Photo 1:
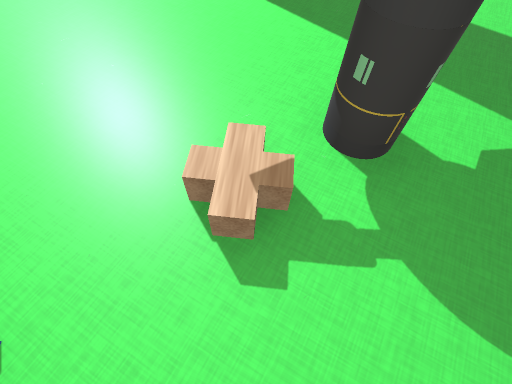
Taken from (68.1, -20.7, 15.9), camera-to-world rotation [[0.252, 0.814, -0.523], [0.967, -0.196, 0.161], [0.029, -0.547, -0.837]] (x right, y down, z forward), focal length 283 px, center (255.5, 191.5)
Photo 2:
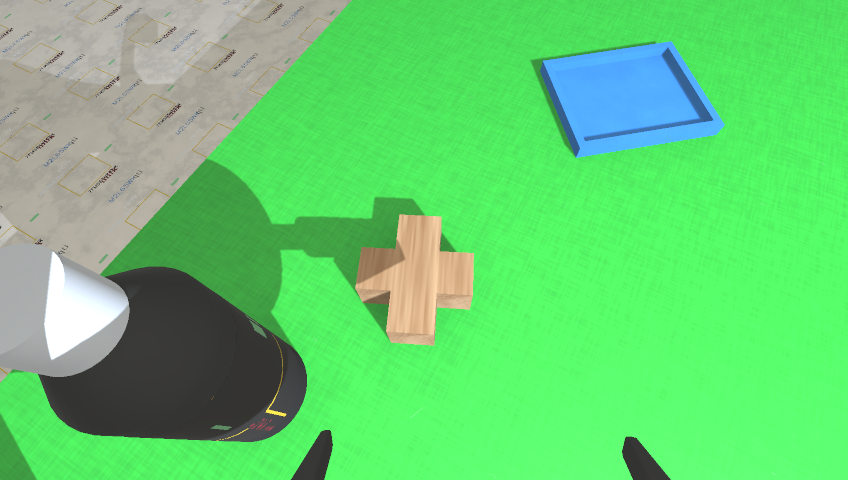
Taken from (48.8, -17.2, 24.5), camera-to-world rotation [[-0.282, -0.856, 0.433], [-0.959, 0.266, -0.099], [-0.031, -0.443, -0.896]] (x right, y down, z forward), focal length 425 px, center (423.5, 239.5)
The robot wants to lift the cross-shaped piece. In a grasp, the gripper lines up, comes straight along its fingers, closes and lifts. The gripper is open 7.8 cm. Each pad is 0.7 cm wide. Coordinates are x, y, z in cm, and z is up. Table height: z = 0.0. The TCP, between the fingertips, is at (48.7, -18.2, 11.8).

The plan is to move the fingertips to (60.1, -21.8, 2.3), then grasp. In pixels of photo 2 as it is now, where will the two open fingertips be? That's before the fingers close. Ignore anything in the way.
(391, 221) and (523, 221)

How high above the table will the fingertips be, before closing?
2.3 cm

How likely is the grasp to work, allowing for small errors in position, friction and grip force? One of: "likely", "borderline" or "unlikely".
borderline
